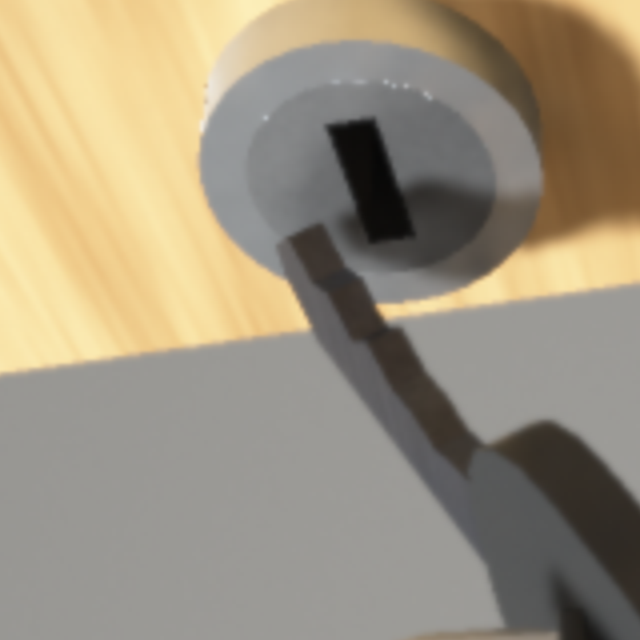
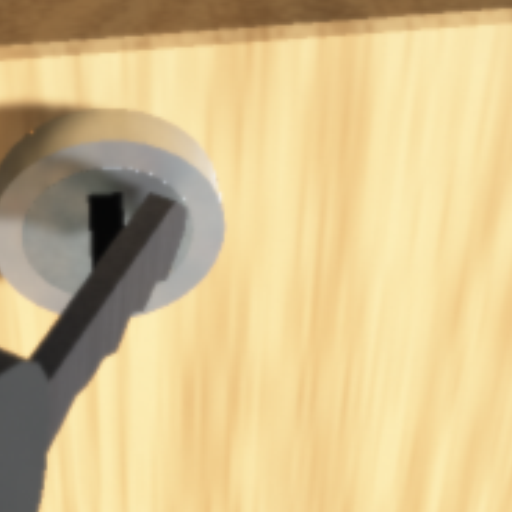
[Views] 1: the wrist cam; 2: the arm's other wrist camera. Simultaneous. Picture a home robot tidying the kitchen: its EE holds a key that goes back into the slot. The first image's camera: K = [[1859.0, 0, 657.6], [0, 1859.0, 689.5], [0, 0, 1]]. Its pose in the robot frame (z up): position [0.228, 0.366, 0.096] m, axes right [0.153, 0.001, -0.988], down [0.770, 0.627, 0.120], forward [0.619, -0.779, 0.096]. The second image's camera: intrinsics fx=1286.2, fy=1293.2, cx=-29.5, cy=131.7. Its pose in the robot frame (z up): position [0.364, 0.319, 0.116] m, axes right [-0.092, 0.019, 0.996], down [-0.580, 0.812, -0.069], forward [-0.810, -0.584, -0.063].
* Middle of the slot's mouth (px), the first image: (372, 182)
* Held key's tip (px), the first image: (297, 253)
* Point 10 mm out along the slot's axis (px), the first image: (366, 305)
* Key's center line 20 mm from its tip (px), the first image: (458, 462)
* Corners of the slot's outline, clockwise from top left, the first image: (324, 123), (375, 116), (416, 236), (369, 243)
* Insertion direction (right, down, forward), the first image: [-0.05, -0.84, 0.54]
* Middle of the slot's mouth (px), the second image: (107, 235)
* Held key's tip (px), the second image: (173, 216)
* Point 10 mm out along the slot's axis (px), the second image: (116, 319)
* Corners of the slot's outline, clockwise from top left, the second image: (87, 193), (123, 191), (125, 275), (91, 277)
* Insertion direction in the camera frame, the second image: [0.01, -0.59, 0.81]
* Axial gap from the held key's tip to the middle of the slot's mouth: 0.17 cm
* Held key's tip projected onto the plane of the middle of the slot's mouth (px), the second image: (171, 203)
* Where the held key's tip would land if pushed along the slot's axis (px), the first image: (298, 233)

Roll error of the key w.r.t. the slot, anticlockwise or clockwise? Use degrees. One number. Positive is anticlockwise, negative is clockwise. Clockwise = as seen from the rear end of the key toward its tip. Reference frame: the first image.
-5

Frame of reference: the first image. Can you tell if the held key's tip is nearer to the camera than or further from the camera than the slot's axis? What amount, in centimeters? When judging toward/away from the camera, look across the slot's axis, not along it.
Further, 0.47 cm

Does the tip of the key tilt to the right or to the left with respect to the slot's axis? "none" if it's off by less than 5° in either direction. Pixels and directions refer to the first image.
Left

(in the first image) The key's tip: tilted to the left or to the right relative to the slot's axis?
Left

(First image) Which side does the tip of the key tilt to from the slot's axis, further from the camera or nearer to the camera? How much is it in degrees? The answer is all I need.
Further, 9°

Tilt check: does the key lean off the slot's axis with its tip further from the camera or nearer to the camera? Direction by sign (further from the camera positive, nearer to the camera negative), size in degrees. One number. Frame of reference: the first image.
9

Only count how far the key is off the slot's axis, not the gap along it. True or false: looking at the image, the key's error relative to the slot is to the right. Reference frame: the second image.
True

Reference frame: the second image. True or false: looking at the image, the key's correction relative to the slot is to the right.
False

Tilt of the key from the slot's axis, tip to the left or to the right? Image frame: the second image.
Right
